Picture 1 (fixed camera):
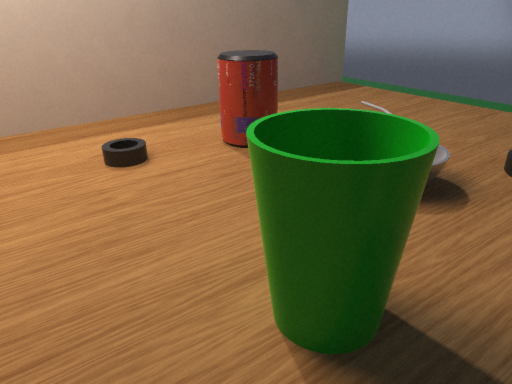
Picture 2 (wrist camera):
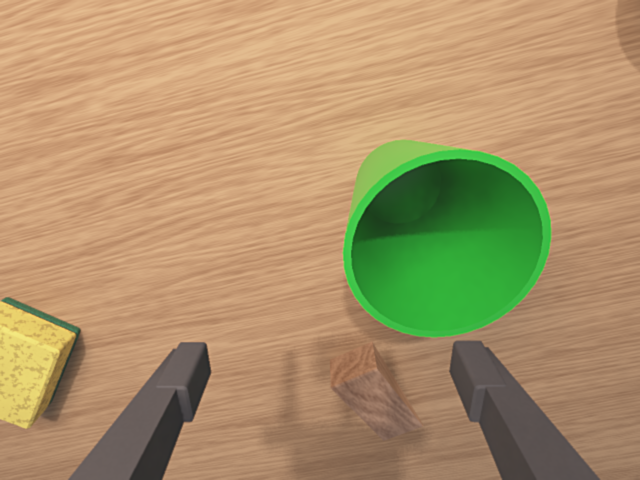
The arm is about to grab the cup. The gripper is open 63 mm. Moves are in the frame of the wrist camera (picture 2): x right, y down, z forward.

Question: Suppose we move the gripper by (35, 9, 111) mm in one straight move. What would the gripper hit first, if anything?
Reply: The cup

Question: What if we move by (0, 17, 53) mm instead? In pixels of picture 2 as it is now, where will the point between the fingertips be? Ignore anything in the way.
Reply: (326, 360)

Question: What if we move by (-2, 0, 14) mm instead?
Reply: (321, 342)

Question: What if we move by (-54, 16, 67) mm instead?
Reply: (201, 348)

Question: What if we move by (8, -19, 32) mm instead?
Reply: (350, 272)
